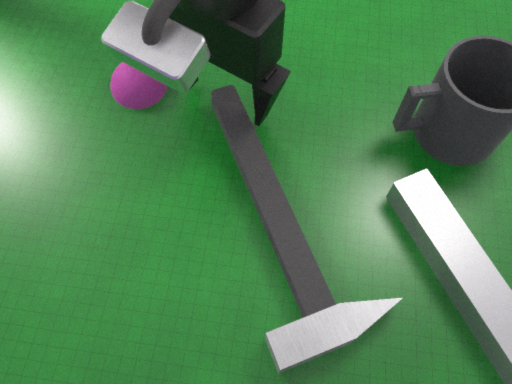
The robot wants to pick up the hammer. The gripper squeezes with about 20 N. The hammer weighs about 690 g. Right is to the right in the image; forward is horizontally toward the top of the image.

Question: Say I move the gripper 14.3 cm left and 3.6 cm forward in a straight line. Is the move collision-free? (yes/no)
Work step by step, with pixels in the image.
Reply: Path of the gripper's tip: [225, 101] to [96, 74]
Height above the table: 0.6 cm to 0.6 cm
After 0.7 cm, a finger hits the hammer at [247, 115].
Answer: no
